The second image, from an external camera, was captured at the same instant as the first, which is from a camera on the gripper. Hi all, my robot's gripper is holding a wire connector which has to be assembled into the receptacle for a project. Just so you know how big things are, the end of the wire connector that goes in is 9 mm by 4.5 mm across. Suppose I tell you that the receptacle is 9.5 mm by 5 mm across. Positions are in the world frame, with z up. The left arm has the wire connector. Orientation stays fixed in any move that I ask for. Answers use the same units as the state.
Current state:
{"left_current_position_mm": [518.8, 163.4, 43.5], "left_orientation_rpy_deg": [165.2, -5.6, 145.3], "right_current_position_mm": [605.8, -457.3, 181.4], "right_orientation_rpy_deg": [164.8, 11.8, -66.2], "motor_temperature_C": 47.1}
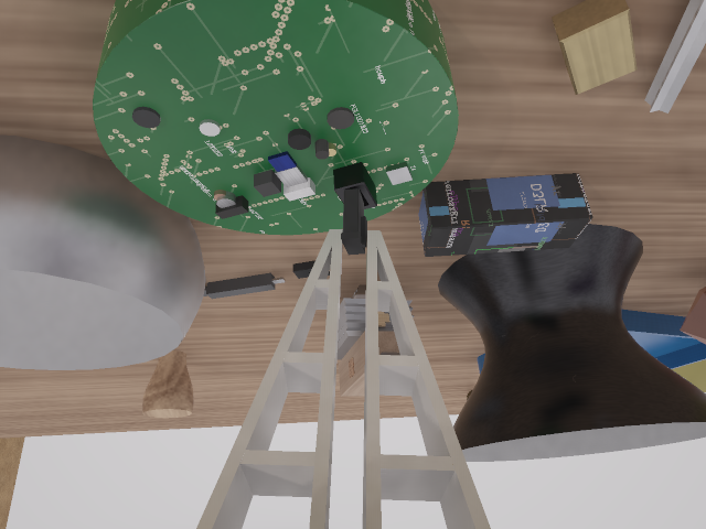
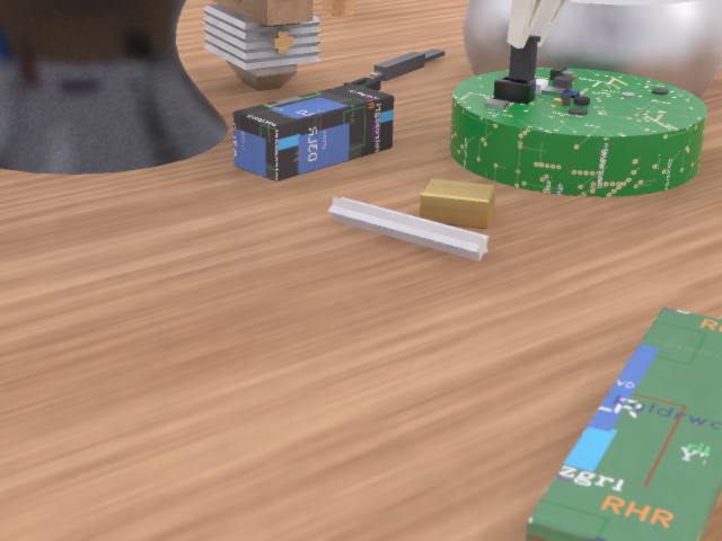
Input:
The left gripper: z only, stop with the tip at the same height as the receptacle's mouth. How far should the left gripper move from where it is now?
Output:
[0.0, 0.0, -0.5]
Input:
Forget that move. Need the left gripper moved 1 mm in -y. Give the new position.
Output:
[518.8, 162.4, 43.5]
